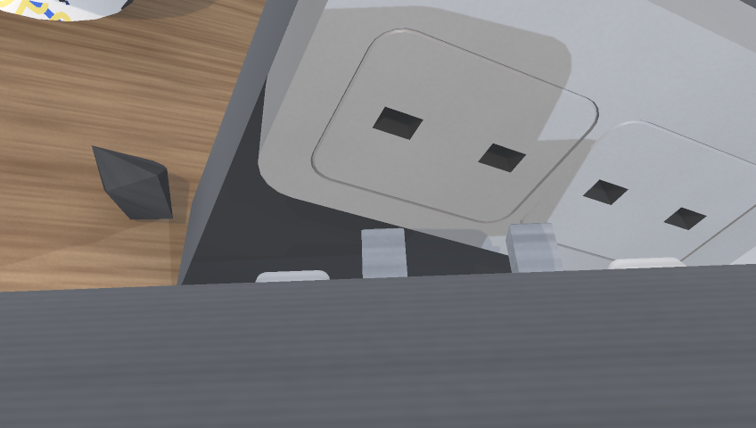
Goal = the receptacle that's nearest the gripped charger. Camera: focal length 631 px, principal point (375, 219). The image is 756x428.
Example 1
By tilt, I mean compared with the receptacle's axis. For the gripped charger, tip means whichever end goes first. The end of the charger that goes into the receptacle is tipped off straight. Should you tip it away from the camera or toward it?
away

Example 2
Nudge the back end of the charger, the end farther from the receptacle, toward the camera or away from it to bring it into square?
Toward the camera

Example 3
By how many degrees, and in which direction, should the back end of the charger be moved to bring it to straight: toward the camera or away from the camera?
3°, toward the camera

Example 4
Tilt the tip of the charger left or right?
Left

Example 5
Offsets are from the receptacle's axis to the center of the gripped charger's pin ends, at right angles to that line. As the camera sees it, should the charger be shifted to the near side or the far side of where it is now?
the far side

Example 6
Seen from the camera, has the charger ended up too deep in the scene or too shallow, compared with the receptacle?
Too shallow

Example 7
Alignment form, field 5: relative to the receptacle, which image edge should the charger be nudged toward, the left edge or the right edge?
Right edge

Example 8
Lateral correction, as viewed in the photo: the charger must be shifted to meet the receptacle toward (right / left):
Right

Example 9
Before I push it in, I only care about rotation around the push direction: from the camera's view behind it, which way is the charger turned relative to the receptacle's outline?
Counterclockwise

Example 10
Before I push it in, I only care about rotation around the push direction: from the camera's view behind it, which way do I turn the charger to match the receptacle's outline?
Clockwise
